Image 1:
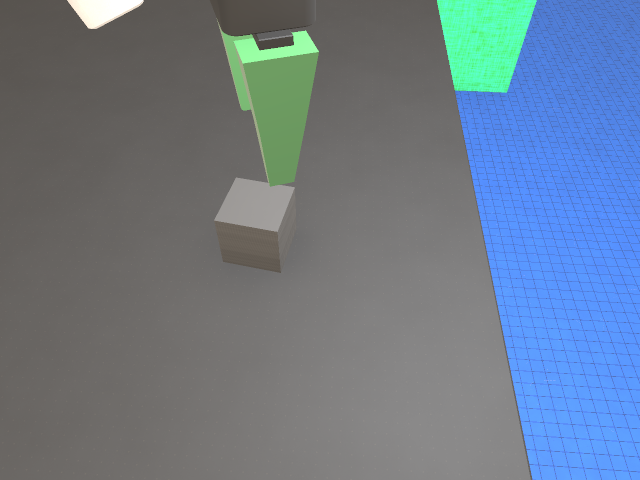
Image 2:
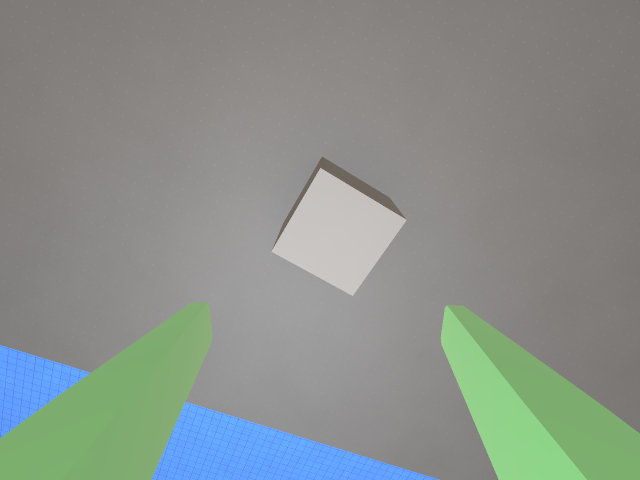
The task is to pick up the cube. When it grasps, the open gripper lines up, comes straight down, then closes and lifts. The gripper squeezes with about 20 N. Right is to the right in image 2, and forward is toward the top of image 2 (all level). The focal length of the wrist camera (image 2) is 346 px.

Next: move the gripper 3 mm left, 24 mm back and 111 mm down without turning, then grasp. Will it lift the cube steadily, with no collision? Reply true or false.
false
